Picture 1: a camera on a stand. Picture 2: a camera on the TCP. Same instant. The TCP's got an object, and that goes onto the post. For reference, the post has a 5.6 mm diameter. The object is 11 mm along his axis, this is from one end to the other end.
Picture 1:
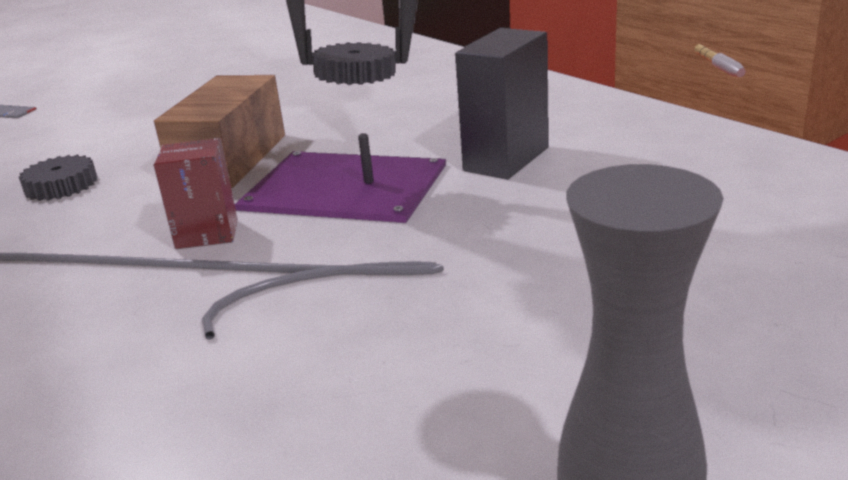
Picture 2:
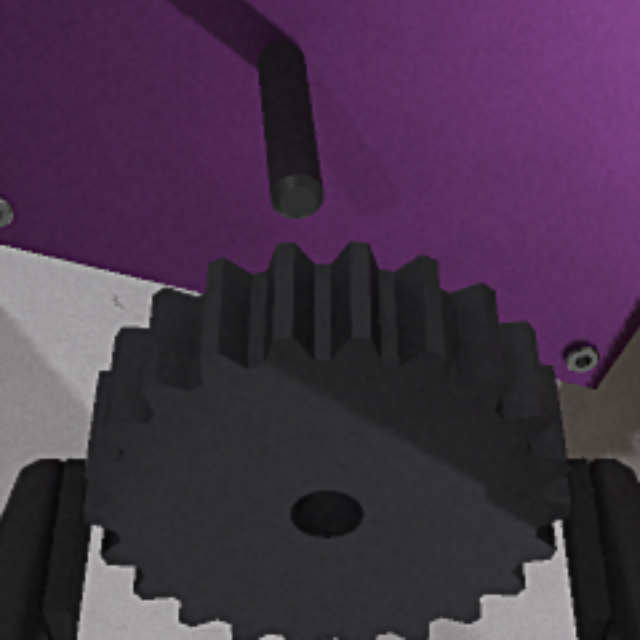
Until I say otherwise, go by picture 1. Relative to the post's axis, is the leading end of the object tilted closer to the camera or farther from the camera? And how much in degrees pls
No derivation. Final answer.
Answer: 1° closer
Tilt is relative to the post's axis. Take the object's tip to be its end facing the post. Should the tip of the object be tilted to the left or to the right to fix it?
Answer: The tip should be tilted to the right.
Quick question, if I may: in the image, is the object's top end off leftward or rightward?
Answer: It is off 5° rightward.
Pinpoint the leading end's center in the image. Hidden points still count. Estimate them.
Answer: (354, 73)
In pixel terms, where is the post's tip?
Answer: (362, 134)
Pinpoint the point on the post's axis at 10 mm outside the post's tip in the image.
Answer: (360, 115)
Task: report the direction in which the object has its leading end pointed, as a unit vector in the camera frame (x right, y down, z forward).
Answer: [0.00, 0.89, 0.45]
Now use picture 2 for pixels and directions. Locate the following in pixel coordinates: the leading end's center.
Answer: (326, 420)
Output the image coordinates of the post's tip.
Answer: (297, 202)
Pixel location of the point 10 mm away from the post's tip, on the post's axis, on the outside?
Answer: (305, 263)
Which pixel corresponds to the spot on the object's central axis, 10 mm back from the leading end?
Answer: (326, 506)
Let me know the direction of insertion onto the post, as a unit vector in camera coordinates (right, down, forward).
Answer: [-0.08, -0.74, 0.67]
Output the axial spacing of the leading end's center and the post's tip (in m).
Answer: 0.032
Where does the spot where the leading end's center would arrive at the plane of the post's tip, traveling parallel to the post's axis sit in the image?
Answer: (300, 202)
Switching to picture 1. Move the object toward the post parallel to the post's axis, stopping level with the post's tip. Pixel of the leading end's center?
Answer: (362, 134)
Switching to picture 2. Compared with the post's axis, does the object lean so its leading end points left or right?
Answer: right
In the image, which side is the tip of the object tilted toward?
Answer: Right
